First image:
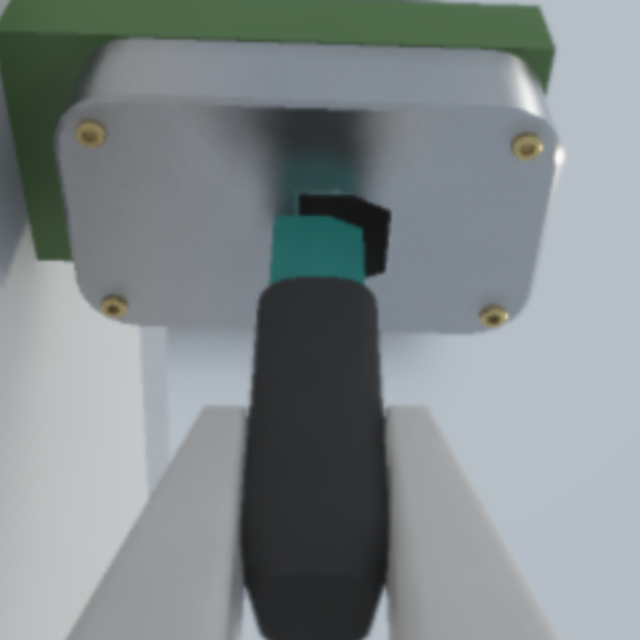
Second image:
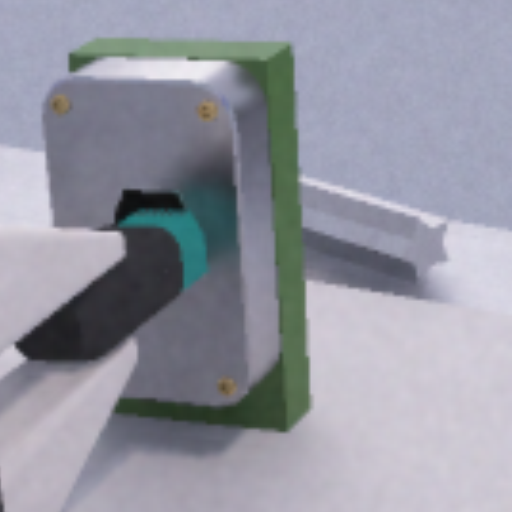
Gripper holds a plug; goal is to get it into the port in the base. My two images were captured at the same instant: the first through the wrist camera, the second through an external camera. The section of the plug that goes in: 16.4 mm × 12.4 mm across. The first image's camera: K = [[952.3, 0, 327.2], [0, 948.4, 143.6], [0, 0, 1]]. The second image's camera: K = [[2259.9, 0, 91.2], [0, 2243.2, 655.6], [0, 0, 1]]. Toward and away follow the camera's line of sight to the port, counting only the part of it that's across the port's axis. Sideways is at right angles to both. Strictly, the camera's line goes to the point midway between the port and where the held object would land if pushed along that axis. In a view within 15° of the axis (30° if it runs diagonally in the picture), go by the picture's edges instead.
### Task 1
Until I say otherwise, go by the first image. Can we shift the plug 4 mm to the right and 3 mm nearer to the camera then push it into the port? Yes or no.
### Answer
No. Roll the plug 2.1° clockwise, as seen from its rear end. Then make that move, and slide it straight in.
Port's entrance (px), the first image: [343, 240]
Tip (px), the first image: [318, 257]
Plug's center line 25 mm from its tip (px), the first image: [316, 395]
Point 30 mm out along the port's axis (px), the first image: [346, 411]
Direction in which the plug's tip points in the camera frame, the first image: [0.00, -0.59, 0.81]
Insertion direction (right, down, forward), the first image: [0.00, -0.59, 0.81]
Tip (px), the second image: [168, 240]
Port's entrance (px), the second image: [152, 222]
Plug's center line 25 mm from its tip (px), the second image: [112, 281]
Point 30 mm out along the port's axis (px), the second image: [84, 272]
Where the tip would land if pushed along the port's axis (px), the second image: [168, 239]
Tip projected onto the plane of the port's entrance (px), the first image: [318, 256]
